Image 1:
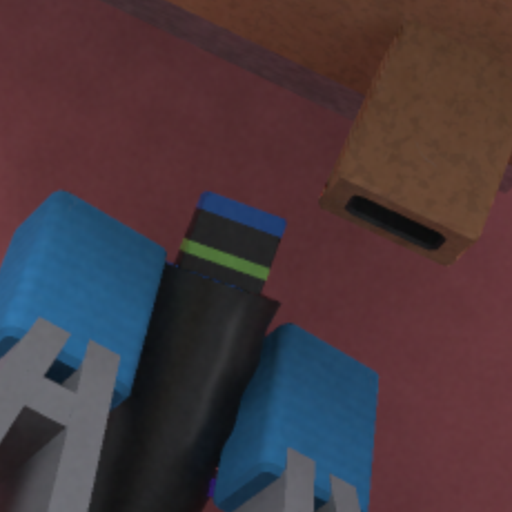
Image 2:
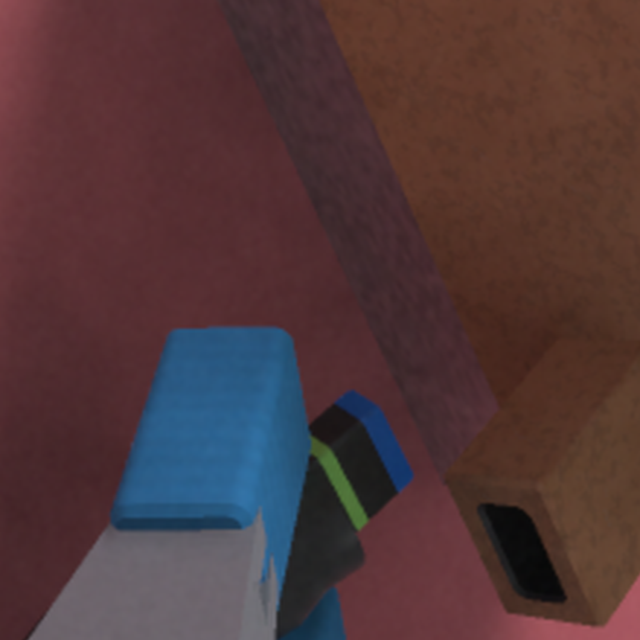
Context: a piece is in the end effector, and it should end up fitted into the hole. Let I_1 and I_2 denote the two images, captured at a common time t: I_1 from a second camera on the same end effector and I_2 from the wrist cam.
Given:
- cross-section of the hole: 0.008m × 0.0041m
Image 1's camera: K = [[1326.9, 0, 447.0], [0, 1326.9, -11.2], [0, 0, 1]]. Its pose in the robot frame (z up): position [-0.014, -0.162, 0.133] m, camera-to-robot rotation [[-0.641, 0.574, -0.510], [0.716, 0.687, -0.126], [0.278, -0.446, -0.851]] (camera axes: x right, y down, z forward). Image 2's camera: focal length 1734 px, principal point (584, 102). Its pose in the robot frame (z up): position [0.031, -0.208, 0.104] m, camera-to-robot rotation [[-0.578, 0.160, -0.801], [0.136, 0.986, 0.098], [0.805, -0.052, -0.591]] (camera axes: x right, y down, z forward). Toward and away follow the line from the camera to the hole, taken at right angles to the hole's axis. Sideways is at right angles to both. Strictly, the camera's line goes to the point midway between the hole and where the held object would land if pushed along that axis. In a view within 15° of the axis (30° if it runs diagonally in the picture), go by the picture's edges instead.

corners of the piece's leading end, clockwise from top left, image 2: (348, 385), (380, 405), (417, 480), (386, 459)
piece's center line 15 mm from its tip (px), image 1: (179, 376)
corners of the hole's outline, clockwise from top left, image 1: (357, 195), (444, 236), (431, 250), (346, 210)
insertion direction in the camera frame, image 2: [0.49, -0.50, 0.71]
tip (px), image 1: (245, 205)
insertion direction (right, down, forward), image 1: [0.34, -0.78, 0.52]
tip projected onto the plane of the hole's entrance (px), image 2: (402, 411)
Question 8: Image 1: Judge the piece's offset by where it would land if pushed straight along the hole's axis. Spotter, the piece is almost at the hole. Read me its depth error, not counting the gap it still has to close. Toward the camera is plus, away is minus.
-4.4 mm
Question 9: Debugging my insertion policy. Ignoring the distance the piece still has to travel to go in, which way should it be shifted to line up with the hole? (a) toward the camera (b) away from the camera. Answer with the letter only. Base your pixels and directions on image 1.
a
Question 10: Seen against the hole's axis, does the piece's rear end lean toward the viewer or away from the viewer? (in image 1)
away
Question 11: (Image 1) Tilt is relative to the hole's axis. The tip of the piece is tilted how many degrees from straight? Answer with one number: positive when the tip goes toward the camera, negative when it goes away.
+18°
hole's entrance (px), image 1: (394, 223)
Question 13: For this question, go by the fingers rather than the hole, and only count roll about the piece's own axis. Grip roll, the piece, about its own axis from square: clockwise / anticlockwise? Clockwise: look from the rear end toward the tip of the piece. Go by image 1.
anticlockwise
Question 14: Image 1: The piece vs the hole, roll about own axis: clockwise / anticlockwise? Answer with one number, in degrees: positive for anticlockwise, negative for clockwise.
-10
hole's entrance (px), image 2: (521, 553)
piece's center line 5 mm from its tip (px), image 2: (327, 483)
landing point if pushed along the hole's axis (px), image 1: (256, 182)
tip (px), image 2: (383, 433)
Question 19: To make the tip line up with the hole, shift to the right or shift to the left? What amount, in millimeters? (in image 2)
12.4 mm right
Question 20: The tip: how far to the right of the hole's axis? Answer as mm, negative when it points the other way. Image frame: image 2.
-12.4
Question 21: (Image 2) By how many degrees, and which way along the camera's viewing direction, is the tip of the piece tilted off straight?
17° toward the camera
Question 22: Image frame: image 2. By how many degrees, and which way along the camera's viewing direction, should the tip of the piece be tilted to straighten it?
17° away from the camera
